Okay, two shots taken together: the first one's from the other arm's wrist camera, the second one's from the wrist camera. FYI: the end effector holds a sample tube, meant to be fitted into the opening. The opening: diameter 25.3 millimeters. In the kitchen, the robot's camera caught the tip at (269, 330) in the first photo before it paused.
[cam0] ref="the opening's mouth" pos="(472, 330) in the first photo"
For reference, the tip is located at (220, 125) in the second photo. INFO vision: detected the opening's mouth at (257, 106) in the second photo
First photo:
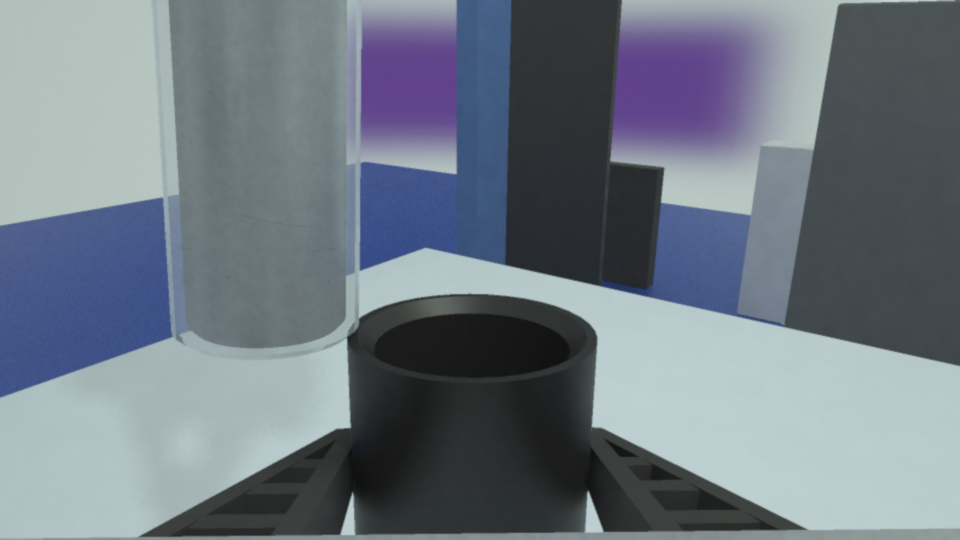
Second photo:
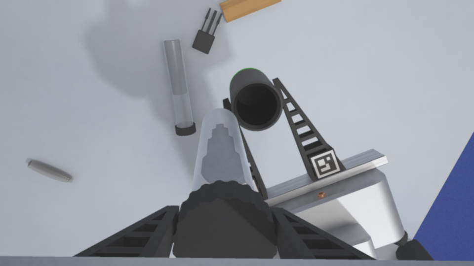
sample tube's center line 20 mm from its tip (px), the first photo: (265, 169)
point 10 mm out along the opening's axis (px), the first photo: (473, 255)
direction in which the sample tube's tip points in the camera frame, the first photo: [-0.05, 0.97, 0.23]
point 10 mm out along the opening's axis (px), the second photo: (258, 110)
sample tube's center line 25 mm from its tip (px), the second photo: (220, 136)
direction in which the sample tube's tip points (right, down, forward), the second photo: [-0.06, -0.28, 0.96]
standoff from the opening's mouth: 0.6 mm
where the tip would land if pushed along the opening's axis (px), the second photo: (220, 124)
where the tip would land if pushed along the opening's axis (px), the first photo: (269, 335)

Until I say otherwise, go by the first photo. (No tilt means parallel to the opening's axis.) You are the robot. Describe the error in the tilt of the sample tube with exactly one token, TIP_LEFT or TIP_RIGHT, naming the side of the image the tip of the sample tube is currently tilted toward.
TIP_LEFT

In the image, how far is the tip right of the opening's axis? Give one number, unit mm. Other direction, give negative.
-25.5

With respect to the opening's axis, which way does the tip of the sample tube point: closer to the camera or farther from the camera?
closer

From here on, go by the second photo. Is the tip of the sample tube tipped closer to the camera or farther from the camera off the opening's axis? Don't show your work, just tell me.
farther

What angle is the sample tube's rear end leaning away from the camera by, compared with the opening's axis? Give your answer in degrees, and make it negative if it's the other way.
-2.3
